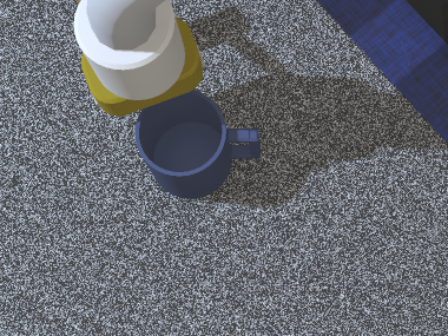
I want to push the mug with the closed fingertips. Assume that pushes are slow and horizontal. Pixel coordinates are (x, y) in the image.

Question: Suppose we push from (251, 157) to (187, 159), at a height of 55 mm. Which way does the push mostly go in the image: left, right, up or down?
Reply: left

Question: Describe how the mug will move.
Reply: It slides, and turns clockwise by about 25° (seen from above).
